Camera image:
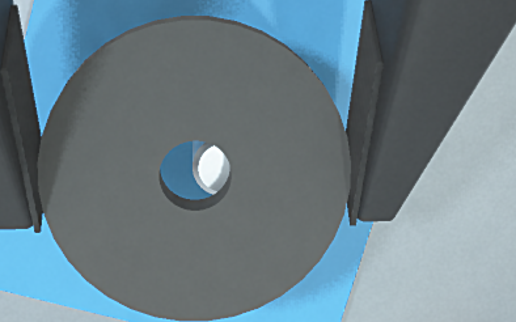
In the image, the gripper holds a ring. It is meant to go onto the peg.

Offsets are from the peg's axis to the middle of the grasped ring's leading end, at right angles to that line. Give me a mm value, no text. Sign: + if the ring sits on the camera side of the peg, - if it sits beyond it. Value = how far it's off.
0.7
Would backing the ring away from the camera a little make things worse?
No
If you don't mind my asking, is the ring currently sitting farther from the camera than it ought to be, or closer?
closer
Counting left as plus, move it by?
-4.2 mm
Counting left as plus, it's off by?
4.2 mm
